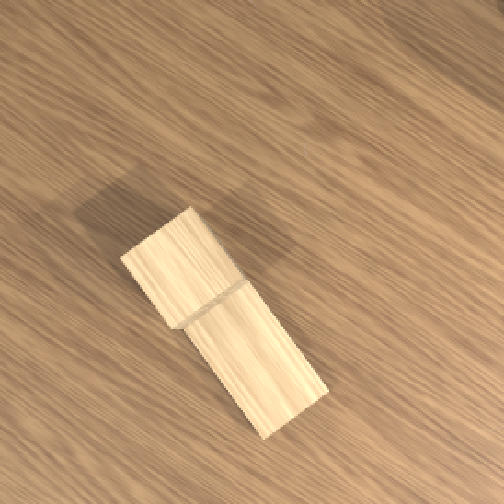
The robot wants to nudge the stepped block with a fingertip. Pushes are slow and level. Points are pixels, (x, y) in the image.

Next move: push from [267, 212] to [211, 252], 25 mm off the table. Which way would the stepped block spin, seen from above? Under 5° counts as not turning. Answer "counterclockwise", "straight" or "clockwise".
counterclockwise
